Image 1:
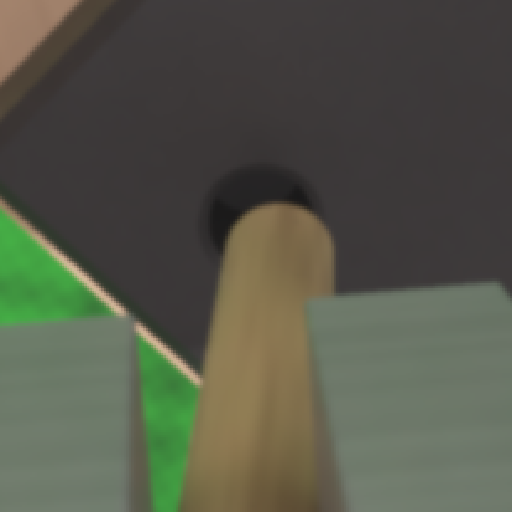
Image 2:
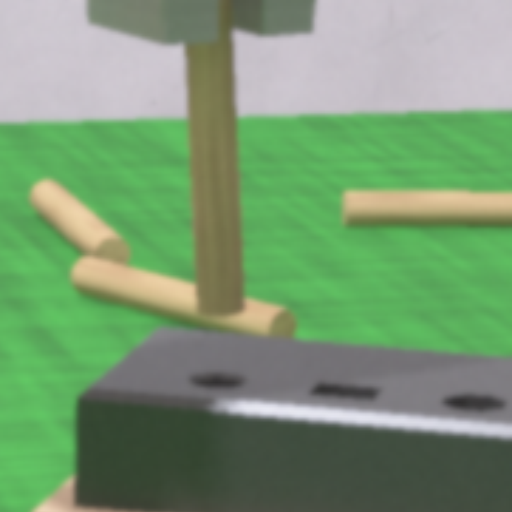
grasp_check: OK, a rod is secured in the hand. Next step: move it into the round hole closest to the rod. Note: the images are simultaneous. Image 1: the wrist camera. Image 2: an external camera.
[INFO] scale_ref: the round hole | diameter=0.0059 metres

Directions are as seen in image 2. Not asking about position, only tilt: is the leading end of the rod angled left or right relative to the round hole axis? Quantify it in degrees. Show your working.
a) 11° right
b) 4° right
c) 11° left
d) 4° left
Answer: Leading end at (221, 310)
30 mm back along its center line: (209, 58)
If it were straight, that would be at (228, 55)
The difference has a component of 18.3 px left
At about 8.76 px/mm, that's 18.3 / 8.76 = 2.1 mm
Its tail end leans asin(2.1 / 30) = 4° that way, so its leading end points right
=> b

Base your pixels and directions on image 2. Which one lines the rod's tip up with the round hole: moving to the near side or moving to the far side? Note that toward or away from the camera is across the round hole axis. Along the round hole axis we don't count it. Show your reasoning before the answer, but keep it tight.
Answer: Image 2: leading end at (221, 310), round hole at (218, 380)
Image 1: leading end at (279, 256), round hole at (261, 225)
Let g be the gap along the axis, d the offset away from image 2's camera, and s the offset to the right in image 2
s ≈ 0.1 mm
In image 2 it looks 8.2 mm out along the axis: 0.97 g + 0.25 d = 8.2
In image 1 it looks 1.8 mm out along the axis: 0.29 g - 0.74 d + 0.6 s = 1.8
Solving: g = 8.2 mm, d = 0.9 mm
=> Near side

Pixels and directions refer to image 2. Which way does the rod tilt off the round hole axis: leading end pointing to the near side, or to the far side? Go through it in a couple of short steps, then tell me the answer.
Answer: Leading end at (221, 310)
30 mm back along its center line: (209, 58)
If it were straight, that would be at (228, 55)
The difference has a component of 2.5 px to the near side
At about 1.52 px/mm, that's 2.5 / 1.52 = 1.6 mm
Its tail end leans asin(1.6 / 30) = 3° that way, so its leading end points to the far side
=> Far side

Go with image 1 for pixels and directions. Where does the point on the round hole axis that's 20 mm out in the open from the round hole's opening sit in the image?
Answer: (281, 348)

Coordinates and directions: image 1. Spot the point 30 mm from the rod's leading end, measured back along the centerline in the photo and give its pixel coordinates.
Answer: (253, 502)

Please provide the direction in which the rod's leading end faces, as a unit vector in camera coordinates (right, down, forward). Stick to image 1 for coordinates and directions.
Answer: [0.03, -0.31, 0.95]

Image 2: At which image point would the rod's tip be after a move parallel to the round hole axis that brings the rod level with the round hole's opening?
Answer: (219, 378)

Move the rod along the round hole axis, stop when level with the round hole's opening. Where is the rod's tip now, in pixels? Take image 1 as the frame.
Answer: (271, 211)

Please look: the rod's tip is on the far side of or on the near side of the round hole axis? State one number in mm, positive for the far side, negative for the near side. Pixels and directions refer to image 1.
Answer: -0.7
